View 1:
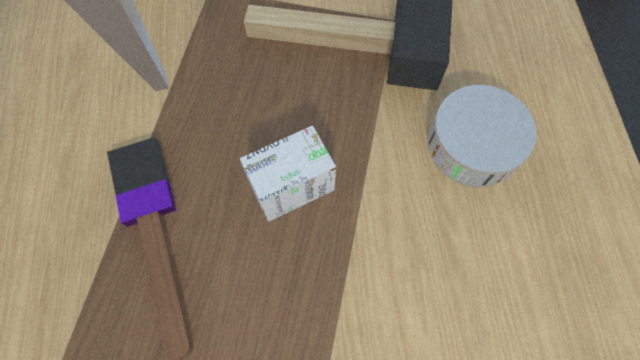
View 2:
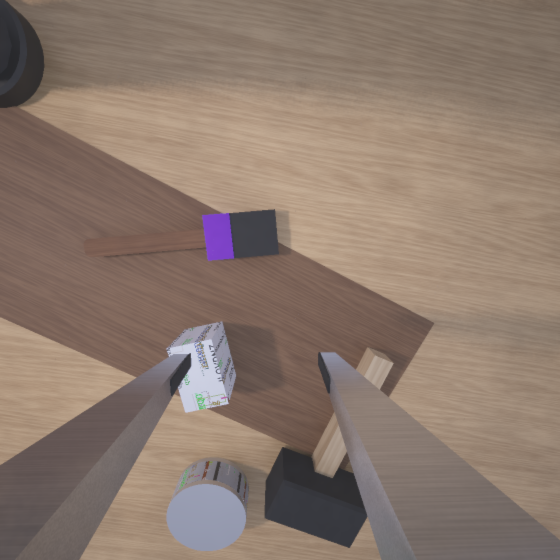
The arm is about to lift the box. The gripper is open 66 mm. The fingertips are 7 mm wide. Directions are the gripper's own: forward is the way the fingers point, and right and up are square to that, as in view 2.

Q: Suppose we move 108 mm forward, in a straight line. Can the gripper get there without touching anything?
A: Yes

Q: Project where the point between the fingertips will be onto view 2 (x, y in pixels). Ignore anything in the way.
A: [263, 306]

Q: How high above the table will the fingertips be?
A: 43 mm

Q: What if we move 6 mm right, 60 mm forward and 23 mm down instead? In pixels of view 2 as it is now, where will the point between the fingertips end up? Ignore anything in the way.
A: [269, 352]

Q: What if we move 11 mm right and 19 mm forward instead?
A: [275, 344]

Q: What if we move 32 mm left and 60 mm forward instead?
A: [216, 323]

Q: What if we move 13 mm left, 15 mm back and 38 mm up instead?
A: [222, 293]

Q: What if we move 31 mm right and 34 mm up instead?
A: [316, 295]

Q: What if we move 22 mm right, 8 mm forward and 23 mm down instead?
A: [295, 390]

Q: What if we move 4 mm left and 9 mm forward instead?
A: [248, 351]

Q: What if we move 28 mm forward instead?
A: [258, 338]
